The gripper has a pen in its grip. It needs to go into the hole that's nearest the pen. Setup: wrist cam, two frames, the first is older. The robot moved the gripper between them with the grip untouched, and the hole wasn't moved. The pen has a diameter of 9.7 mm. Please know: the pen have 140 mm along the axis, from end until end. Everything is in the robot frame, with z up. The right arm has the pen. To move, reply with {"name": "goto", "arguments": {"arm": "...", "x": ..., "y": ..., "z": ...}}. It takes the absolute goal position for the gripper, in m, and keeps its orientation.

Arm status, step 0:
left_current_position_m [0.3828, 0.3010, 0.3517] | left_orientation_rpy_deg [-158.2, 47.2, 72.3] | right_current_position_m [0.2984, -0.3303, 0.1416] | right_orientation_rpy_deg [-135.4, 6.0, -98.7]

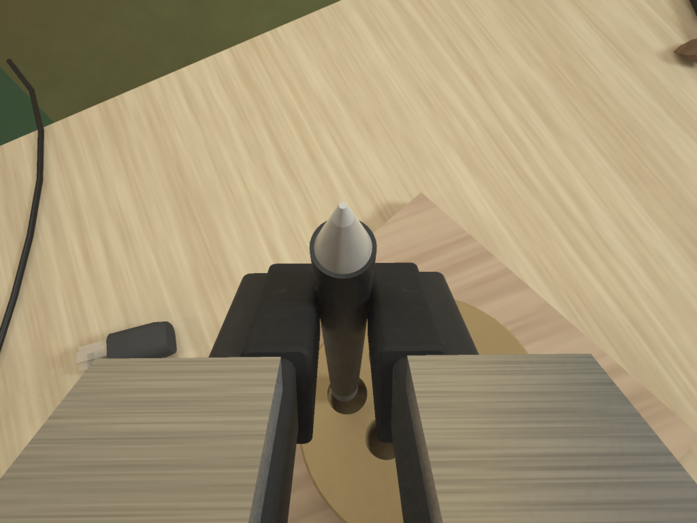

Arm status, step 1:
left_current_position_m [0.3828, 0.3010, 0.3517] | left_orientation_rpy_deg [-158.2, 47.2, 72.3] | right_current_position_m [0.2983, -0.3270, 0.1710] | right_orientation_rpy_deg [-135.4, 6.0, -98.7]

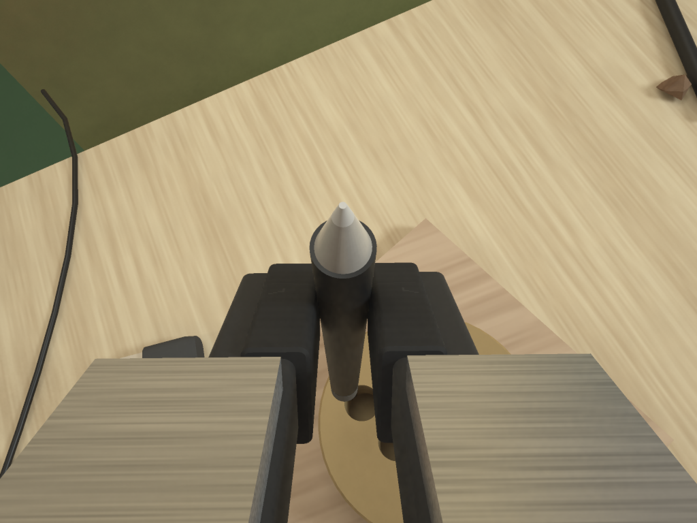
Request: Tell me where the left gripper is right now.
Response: [0.3828, 0.3010, 0.3517]

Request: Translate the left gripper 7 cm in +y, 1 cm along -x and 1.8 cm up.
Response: {"name": "goto", "arguments": {"arm": "left", "x": 0.3728, "y": 0.3710, "z": 0.3697}}
